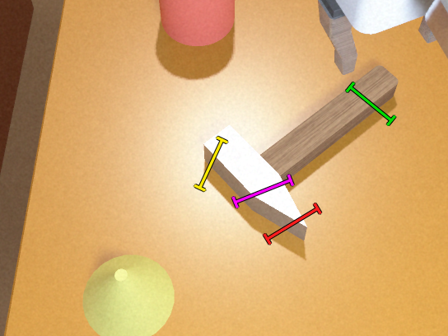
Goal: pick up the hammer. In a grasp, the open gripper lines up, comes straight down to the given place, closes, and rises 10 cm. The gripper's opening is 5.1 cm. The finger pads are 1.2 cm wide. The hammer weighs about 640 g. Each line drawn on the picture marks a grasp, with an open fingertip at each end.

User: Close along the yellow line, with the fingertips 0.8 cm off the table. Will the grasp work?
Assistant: No
